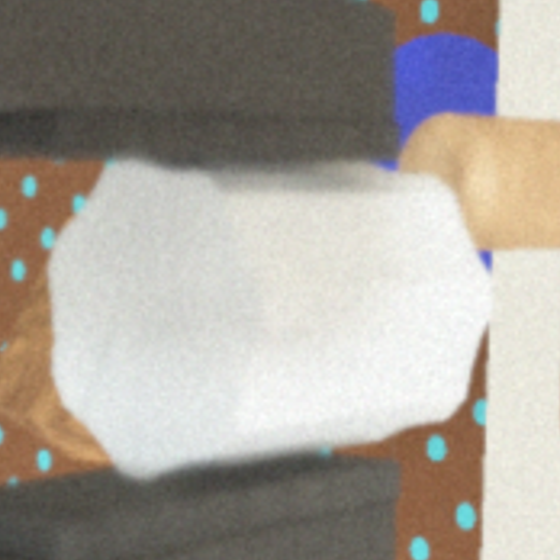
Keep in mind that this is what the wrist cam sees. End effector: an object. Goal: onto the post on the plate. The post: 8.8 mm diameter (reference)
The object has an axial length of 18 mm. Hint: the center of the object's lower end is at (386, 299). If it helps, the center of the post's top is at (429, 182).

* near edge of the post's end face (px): (464, 180)
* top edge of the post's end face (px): (428, 134)
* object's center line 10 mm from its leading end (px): (263, 308)
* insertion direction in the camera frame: [0.59, 0.01, 0.81]
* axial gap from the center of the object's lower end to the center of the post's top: 2.8 mm
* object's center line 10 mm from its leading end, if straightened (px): (256, 306)
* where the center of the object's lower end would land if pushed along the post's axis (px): (419, 297)
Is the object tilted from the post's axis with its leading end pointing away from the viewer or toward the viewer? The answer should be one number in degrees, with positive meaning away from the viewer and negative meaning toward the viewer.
3
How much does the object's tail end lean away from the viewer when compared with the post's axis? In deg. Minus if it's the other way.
-3
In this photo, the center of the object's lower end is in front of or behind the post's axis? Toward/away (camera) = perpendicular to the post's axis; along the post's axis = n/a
behind
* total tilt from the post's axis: 3°
